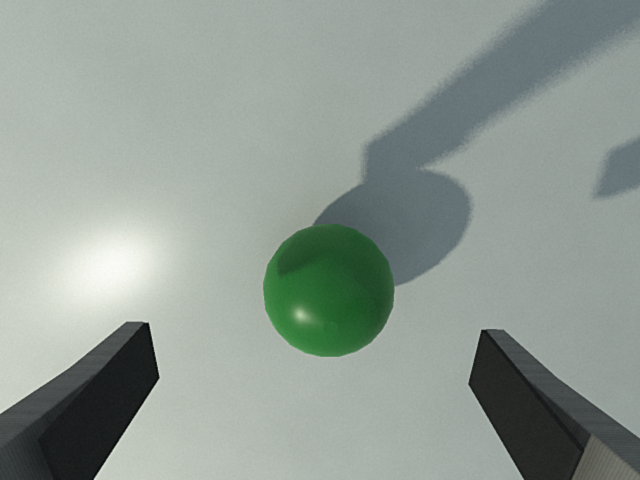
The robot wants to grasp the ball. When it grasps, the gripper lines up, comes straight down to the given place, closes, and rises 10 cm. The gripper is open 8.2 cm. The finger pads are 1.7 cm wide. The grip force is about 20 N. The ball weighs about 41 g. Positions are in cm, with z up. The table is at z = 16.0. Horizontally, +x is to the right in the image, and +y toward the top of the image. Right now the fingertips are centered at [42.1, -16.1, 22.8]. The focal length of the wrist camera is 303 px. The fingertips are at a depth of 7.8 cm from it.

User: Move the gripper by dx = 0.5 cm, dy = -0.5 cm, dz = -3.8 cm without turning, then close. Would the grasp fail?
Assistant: No.

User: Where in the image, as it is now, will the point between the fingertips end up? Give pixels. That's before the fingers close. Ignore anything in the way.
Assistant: [330, 295]

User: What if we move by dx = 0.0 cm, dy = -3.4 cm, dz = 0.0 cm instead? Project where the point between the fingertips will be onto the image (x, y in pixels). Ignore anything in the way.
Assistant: [315, 448]

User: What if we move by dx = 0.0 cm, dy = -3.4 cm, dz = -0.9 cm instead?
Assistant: [316, 419]

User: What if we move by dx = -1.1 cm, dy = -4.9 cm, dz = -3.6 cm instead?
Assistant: [290, 388]

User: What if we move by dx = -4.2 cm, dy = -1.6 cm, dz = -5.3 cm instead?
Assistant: [221, 299]

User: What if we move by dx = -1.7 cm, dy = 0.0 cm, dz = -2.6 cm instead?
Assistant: [264, 300]

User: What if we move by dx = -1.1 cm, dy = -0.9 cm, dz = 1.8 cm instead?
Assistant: [260, 443]

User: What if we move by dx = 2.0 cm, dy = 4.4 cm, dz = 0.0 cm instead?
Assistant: [407, 182]
